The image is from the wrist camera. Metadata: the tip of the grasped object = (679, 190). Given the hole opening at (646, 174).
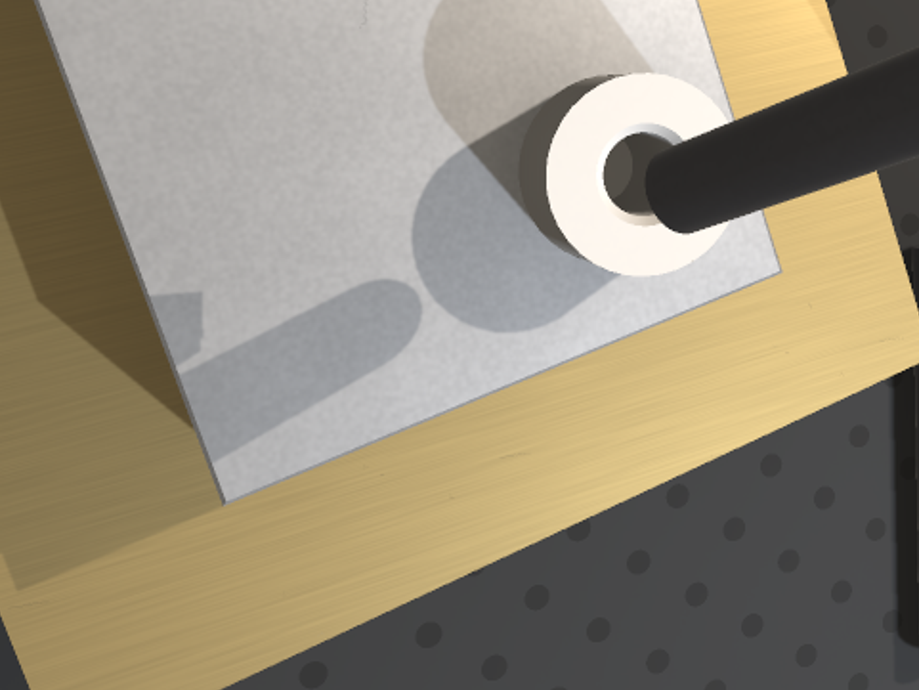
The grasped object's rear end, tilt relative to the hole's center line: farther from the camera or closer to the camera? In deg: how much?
Farther, 20 degrees
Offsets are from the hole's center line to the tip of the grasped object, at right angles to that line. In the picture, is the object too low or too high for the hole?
It's too low in the picture.
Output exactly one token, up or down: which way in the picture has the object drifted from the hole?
down
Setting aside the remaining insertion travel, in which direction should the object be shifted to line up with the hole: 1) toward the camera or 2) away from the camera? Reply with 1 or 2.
2
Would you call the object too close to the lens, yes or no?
Yes
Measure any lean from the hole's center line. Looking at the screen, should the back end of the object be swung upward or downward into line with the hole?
downward
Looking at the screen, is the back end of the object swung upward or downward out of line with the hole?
upward
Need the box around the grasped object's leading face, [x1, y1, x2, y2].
[645, 148, 712, 233]
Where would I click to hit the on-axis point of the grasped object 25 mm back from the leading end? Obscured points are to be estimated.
(883, 114)
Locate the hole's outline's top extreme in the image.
(654, 133)
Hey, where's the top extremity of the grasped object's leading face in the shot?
(677, 148)
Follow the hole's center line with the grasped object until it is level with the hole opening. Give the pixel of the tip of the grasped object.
(632, 181)
